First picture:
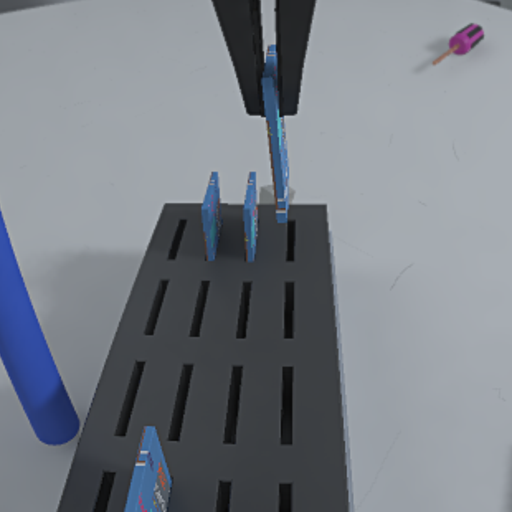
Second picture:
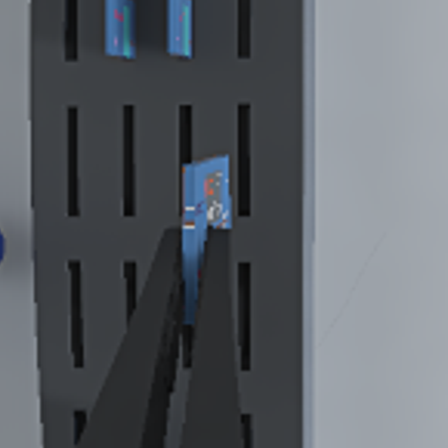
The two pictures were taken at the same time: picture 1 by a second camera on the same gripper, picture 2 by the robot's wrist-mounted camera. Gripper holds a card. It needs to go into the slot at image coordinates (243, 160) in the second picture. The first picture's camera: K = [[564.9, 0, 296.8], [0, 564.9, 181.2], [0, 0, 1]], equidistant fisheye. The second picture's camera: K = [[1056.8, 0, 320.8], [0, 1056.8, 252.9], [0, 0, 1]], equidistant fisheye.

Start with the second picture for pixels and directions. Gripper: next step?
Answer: Swing the card's back end 4.4 degrees right, pivoting on its leading end. Move the card 0.8 mm right and 9.1 mm up in the image. Then push it straight in.
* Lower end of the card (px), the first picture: (283, 194)
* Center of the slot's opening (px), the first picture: (288, 307)
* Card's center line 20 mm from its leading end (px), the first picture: (275, 113)
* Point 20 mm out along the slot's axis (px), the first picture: (288, 250)
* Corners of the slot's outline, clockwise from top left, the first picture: (285, 281), (293, 281), (293, 338), (283, 338)
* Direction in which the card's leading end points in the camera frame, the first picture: [0.08, 0.87, 0.48]
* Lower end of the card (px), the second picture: (224, 222)
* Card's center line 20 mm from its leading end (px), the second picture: (203, 236)
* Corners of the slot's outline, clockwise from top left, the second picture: (237, 104), (249, 104), (249, 216), (237, 216)
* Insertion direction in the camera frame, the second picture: [-0.01, -0.14, 0.99]
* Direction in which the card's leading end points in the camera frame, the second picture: [0.07, -0.14, 0.99]
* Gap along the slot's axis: 42.2 mm
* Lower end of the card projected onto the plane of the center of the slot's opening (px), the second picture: (240, 202)
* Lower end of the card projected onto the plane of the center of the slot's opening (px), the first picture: (285, 329)

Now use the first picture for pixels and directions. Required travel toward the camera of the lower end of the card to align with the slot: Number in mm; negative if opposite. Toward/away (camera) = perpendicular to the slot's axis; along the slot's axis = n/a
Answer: -9.1

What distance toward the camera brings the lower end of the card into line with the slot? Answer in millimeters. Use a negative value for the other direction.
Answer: -9.1
